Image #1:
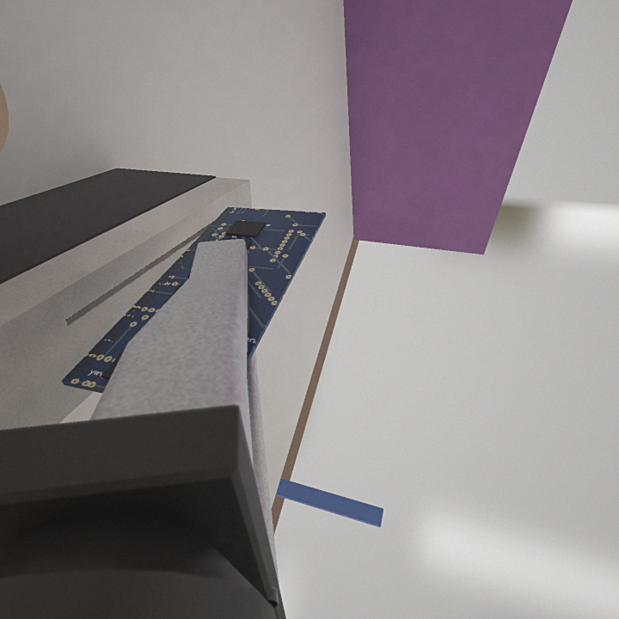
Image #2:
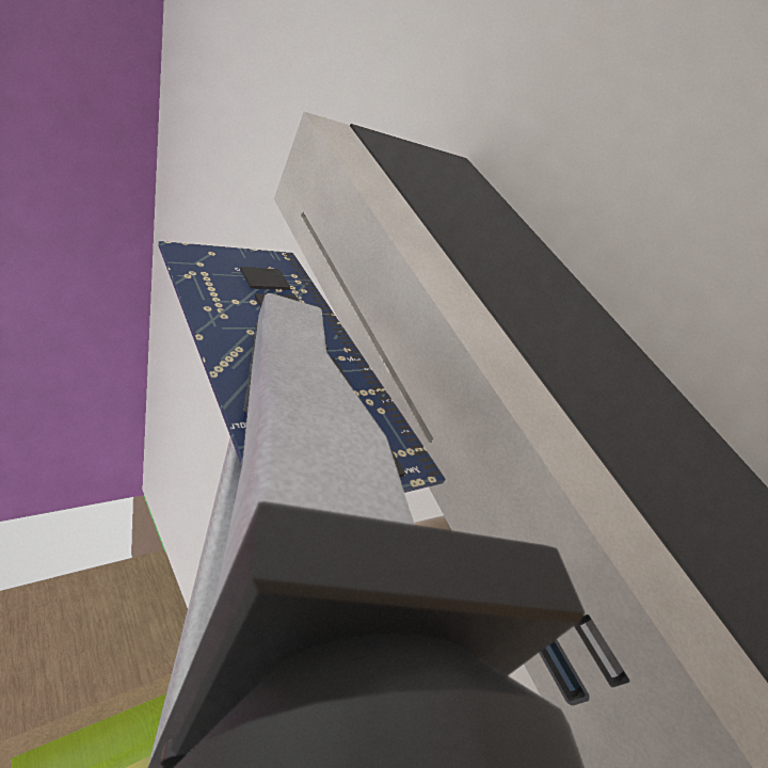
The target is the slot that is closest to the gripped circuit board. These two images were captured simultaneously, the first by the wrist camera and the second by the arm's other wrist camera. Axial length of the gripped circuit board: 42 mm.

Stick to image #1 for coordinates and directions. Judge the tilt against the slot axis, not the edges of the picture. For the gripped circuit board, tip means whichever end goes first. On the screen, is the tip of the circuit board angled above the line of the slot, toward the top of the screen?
No
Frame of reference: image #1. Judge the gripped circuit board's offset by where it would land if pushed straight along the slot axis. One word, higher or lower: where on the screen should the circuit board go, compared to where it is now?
higher
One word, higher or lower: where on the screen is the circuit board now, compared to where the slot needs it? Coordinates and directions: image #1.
lower
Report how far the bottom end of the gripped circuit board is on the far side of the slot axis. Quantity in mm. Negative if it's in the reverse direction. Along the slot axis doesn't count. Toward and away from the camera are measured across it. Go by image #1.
-12
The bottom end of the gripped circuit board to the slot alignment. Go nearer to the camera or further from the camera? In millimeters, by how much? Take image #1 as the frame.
12 mm further
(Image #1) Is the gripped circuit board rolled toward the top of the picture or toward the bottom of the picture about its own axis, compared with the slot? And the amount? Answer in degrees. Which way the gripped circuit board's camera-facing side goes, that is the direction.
8° down
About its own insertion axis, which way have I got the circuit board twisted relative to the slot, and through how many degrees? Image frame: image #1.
Counterclockwise, through 8 degrees.
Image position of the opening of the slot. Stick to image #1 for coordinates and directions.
(171, 252)
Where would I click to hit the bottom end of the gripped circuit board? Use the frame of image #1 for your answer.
(166, 272)
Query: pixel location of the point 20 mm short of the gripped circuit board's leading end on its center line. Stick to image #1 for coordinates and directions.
(221, 278)
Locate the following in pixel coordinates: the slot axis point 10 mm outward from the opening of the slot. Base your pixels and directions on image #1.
(195, 255)
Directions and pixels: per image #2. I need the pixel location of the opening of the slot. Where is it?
(356, 309)
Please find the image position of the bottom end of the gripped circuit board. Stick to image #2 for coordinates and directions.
(353, 345)
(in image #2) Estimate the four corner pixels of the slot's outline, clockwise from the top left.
(304, 214), (429, 432), (425, 436), (302, 219)
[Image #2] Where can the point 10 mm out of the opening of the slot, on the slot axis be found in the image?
(328, 309)
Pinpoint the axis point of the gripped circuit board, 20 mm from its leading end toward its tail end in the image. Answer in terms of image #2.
(287, 347)
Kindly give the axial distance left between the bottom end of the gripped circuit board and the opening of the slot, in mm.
8
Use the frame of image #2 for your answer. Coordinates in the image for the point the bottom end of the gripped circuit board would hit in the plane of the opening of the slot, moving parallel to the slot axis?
(376, 344)
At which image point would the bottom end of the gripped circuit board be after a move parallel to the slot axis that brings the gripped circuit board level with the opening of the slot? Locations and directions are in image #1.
(146, 269)
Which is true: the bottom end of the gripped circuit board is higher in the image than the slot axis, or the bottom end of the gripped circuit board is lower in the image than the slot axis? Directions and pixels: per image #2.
lower
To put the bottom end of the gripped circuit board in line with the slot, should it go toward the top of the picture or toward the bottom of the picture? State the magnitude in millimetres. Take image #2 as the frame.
10 mm up
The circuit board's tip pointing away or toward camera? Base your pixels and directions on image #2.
toward
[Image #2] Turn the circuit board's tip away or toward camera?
away
